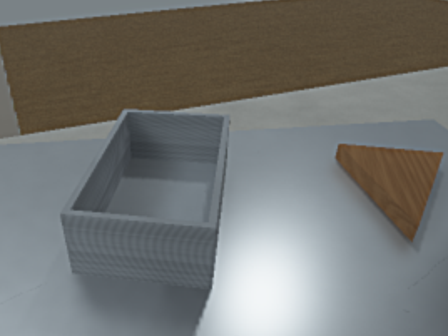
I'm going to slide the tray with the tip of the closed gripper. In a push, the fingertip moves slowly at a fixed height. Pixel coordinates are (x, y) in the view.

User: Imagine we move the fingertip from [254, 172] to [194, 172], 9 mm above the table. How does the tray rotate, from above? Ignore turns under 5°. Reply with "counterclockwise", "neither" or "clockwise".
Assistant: counterclockwise
